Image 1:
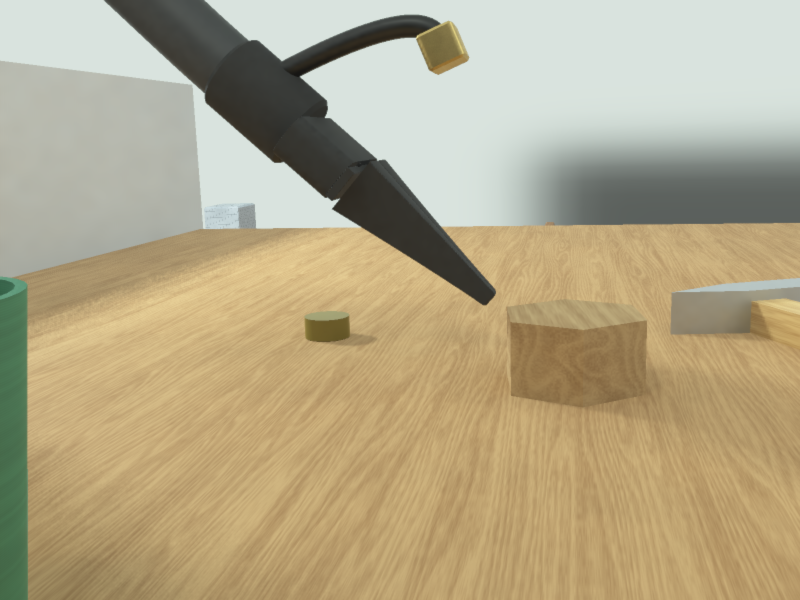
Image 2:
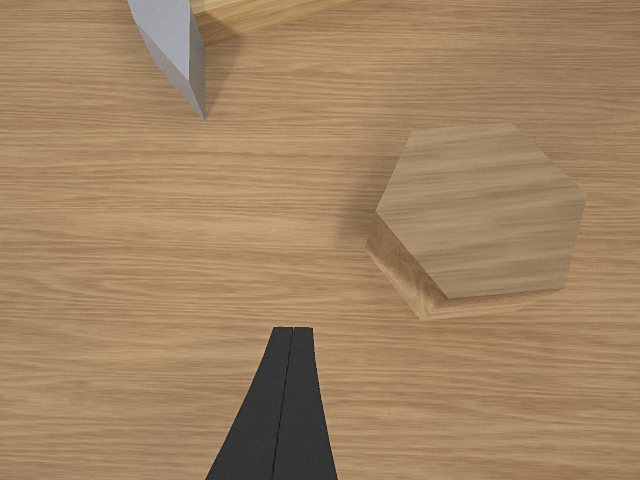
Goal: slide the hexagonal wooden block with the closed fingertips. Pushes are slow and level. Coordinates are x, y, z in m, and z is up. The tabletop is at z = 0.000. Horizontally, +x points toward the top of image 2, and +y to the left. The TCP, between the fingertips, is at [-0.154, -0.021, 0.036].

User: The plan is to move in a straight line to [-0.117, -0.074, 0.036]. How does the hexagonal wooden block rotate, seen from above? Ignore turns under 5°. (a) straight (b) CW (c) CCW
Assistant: a

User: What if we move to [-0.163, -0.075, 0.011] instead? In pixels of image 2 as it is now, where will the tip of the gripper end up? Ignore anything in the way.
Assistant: [428, 369]
